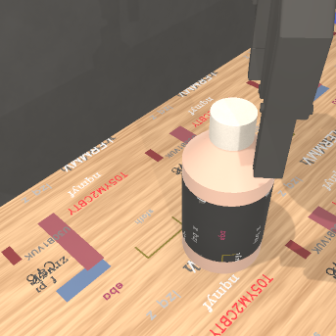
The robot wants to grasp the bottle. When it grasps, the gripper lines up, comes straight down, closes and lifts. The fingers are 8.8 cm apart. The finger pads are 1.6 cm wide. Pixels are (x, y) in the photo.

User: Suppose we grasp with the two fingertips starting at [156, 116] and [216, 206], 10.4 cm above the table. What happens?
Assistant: The fingers miss it, and close on air.
